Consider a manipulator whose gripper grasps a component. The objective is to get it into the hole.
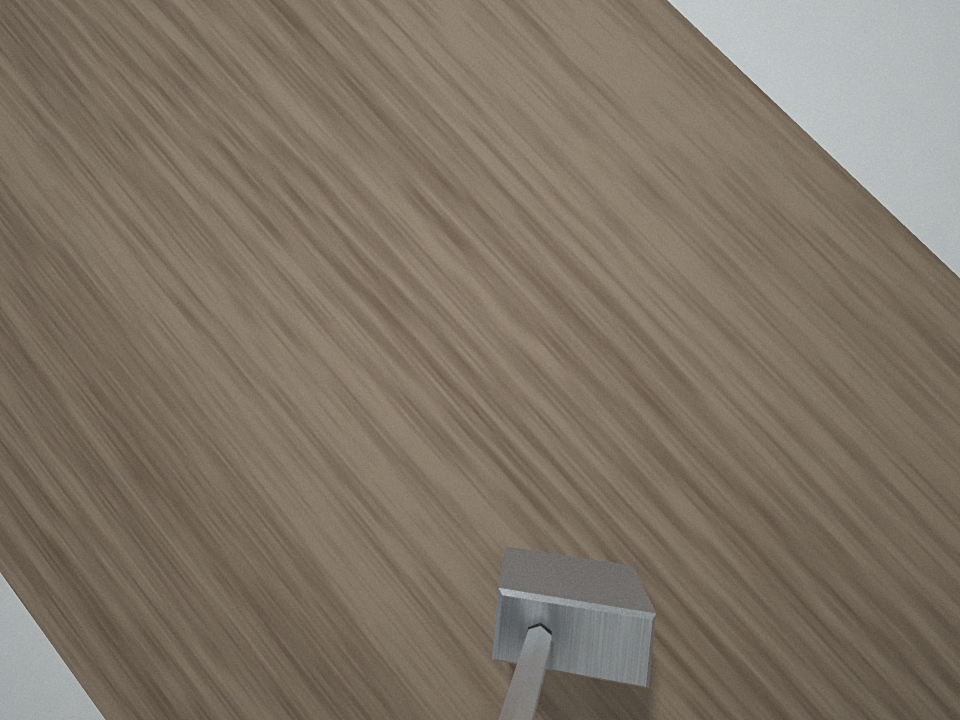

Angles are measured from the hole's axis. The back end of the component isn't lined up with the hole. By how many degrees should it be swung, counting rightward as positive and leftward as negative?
+10°

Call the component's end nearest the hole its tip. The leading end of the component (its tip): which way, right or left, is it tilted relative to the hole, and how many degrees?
Right, 10°
